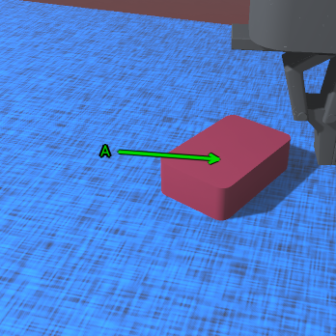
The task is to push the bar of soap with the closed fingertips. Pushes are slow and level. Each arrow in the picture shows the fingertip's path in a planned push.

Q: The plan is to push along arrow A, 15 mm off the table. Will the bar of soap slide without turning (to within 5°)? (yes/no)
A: no
